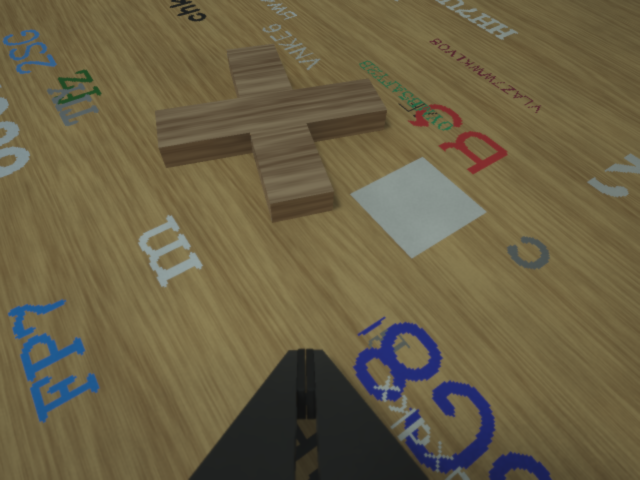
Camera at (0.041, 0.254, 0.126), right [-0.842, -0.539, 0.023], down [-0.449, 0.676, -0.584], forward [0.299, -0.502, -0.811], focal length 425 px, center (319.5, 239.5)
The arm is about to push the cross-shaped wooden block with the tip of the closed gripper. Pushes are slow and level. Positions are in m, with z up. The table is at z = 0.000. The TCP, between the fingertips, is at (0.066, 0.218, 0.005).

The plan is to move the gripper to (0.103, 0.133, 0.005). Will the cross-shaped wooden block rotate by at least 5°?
Yes.
